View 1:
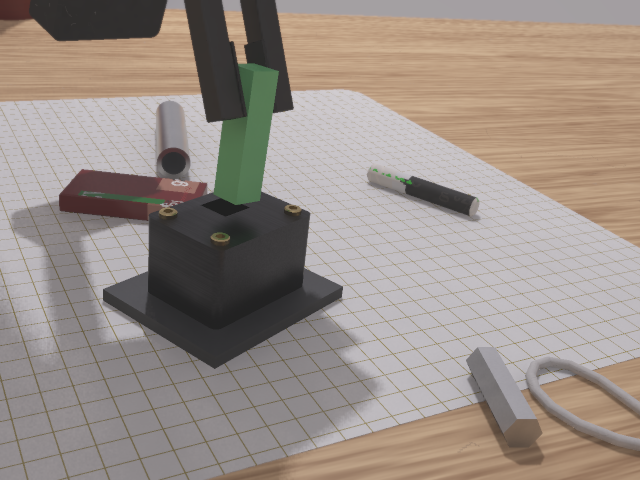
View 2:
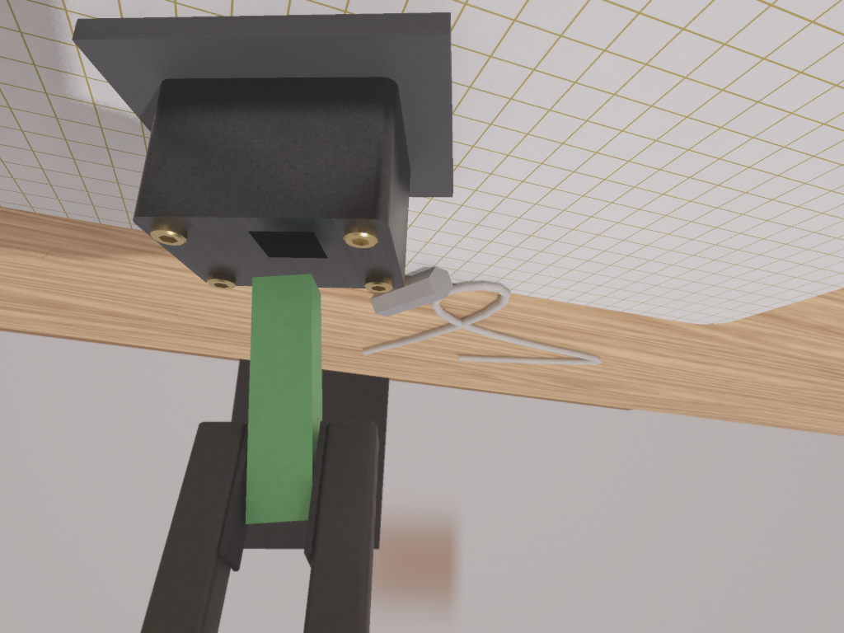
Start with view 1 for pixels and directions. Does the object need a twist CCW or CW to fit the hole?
It needs a 4° twist CCW.
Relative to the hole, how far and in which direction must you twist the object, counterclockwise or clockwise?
Twist it 4° counterclockwise.
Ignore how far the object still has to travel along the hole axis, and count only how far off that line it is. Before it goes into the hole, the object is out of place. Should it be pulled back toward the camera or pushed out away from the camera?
Pushed out
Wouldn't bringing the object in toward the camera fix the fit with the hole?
No
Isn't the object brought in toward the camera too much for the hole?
Yes
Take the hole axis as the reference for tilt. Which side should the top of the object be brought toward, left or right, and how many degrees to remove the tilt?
Left, 4°
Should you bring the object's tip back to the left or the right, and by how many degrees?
The right, 4°
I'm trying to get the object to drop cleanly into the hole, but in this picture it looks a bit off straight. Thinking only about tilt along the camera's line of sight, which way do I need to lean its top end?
Toward the camera
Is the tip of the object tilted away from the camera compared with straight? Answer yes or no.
no
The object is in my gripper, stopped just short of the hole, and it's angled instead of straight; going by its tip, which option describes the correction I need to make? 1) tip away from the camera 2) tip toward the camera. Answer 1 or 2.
1
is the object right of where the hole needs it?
yes
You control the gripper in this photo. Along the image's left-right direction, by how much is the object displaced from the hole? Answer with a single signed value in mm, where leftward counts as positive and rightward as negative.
-3.8 mm
